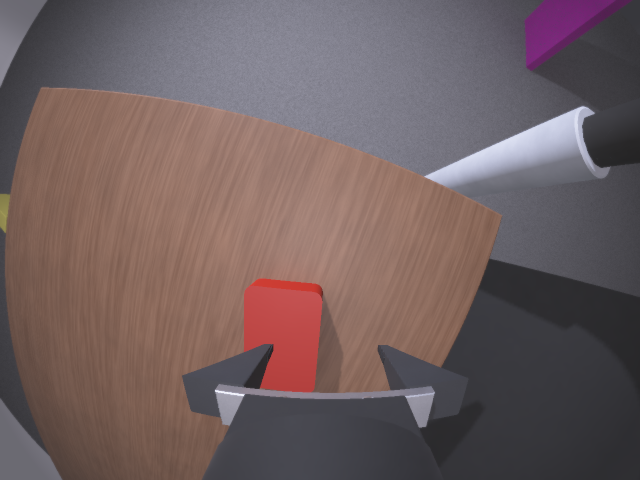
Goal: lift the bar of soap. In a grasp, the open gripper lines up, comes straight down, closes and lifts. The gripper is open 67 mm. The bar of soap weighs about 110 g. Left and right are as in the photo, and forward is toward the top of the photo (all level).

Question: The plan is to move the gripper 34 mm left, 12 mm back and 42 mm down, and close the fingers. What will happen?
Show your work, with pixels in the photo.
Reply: Open fingertips: (243, 334) and (324, 338)
Their height above the table: 14 mm
Way in: clear.
The fingers overlap it by 12 mm from their tips.
Width at the pads: 58 mm
Once gripped, the pads press on it about 5° from head-on.
Weight: about 110 g
Center of mass: (282, 337), 1 mm horizontally from the middle of where it's gripped
The pads can hold that.
Answer: It's held firmly, and lifts cleanly.

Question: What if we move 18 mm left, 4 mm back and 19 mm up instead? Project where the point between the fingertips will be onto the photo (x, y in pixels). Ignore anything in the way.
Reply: (294, 368)

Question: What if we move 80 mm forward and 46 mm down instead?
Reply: (326, 221)

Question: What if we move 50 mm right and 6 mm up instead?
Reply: (405, 350)
